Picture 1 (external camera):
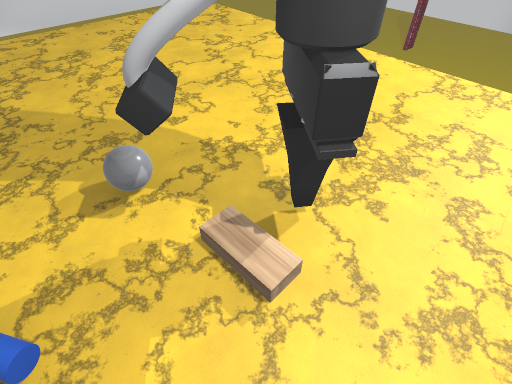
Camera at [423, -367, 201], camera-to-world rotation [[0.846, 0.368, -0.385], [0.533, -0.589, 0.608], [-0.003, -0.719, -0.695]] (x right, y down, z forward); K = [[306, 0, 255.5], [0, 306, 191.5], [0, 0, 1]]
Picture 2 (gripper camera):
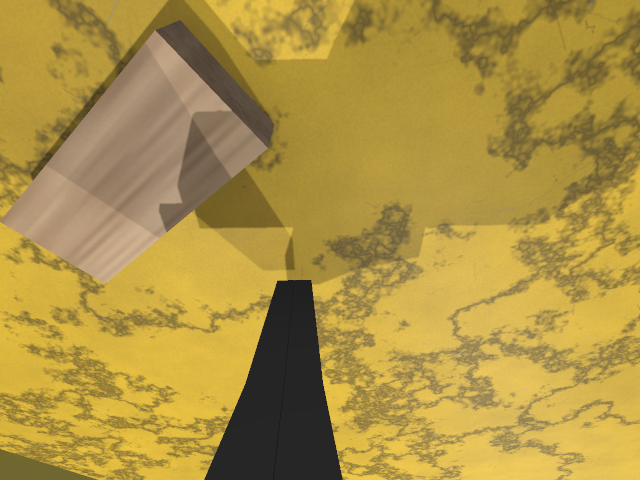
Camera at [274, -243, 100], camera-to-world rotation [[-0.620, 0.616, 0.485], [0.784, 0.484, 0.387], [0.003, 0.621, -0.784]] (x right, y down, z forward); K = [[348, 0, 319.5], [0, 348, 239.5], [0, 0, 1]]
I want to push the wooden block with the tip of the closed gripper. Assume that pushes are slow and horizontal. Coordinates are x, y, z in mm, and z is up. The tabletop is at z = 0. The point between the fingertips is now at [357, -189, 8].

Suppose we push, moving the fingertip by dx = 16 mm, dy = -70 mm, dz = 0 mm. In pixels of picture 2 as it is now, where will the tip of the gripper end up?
[92, 227]

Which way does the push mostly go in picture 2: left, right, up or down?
left

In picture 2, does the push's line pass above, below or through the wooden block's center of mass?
Below it

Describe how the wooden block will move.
It slides, and turns clockwise by about 30° (seen from above).
